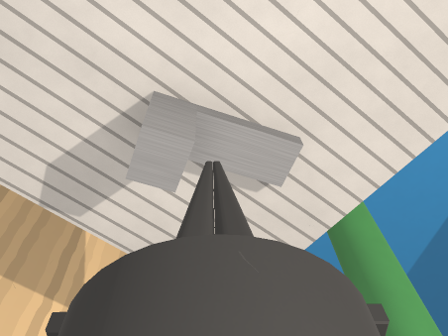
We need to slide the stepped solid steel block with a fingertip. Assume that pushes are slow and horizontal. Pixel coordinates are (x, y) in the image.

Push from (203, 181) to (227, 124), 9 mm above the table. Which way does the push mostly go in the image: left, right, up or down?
up

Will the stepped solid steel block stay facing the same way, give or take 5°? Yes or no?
No
